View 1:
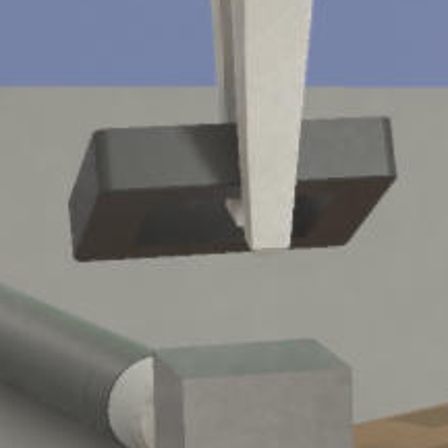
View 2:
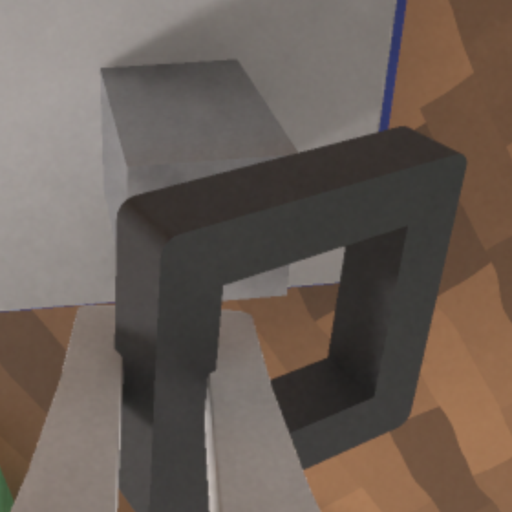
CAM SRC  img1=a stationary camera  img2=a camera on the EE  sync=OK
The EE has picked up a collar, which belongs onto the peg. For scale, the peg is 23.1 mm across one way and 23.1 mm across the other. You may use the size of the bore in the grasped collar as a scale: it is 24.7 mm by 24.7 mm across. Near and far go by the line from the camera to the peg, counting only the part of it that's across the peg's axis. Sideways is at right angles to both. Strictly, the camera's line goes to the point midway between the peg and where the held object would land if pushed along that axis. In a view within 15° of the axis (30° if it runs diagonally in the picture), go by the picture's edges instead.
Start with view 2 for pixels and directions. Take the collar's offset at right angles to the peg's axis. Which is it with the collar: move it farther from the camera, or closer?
Move it farther from the camera, 1.2 mm.
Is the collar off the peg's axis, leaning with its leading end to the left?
Yes
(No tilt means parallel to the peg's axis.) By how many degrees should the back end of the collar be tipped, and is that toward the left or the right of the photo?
20.8°, toward the left.
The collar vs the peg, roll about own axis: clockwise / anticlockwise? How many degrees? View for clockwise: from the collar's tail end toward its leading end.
2.1° clockwise
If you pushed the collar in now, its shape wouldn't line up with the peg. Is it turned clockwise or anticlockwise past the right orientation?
It's turned clockwise past it.
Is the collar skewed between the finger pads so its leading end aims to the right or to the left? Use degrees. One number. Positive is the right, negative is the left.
-31.4
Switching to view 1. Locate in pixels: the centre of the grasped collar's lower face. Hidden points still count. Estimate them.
(231, 221)
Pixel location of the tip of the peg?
(250, 358)
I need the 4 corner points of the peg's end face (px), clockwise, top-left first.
(152, 348), (313, 338), (351, 367), (182, 379)
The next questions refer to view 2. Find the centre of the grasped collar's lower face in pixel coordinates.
(259, 306)
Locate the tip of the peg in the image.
(210, 234)
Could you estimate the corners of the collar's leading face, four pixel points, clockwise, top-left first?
(115, 198), (411, 121), (362, 383), (111, 488)
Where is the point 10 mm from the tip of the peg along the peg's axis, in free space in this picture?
(227, 276)
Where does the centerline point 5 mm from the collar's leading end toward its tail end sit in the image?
(286, 330)
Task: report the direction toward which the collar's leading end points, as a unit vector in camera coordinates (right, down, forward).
[-0.47, -0.42, 0.78]
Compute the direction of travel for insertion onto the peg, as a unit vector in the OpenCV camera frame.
[-0.10, -0.48, 0.87]
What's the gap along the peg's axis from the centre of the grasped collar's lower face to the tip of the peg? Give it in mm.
19.3 mm
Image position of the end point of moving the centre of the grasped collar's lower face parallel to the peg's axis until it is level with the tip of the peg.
(223, 221)
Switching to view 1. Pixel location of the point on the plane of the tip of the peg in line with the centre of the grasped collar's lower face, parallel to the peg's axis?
(234, 356)
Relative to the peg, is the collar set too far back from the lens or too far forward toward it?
Too far back from the lens, 1.3 mm.
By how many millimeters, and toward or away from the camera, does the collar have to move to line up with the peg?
1.3 mm toward the camera.
